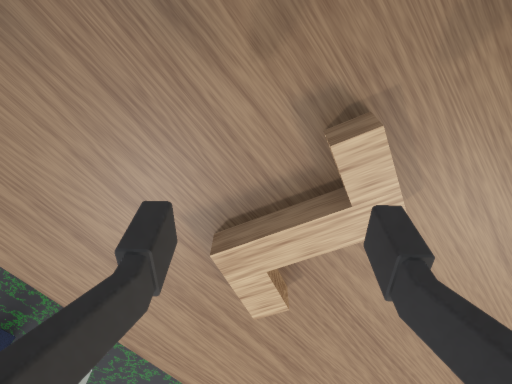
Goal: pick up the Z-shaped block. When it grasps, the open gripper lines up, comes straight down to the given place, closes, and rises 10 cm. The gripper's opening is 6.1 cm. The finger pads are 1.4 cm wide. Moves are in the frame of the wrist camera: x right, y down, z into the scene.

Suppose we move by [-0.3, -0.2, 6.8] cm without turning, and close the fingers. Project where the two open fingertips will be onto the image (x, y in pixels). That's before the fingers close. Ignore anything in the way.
[201, 206] and [317, 208]

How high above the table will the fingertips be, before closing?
0.8 cm

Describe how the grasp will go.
A finger hits the Z-shaped block on the way in.
